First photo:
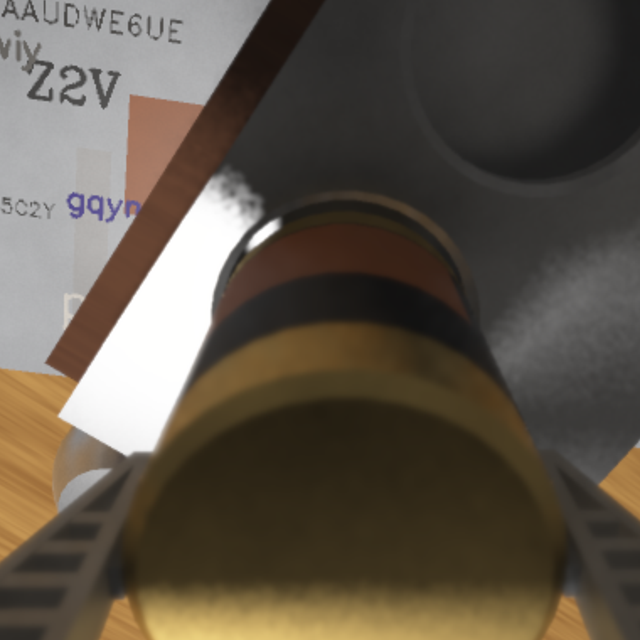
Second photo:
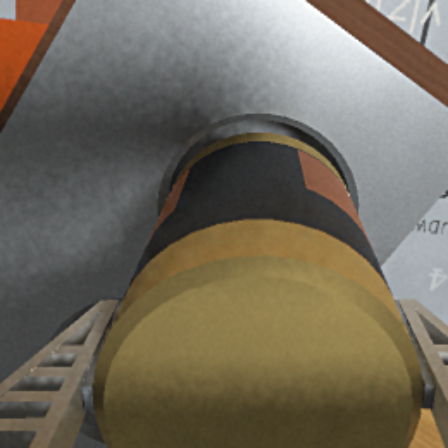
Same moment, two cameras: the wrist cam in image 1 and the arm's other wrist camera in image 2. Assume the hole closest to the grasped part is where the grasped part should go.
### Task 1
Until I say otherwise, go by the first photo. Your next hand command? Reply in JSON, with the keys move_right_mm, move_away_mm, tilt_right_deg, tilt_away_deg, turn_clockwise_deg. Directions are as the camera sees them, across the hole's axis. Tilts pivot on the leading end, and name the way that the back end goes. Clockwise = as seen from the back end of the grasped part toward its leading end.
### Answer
{"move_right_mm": 0.3, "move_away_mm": 0.4, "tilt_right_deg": 0, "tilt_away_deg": 0, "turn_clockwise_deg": 0}
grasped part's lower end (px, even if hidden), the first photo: [343, 330]
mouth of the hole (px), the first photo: [345, 324]
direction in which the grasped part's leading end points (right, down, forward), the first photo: [-0.01, -0.33, 0.94]
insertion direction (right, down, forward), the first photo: [-0.01, -0.33, 0.94]
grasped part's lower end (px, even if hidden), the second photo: [259, 219]
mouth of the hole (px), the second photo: [258, 212]
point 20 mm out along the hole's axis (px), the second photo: [258, 244]
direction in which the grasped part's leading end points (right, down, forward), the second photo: [-0.01, -0.33, 0.94]
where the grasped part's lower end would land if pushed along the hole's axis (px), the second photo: [259, 214]
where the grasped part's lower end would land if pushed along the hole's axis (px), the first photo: [343, 322]
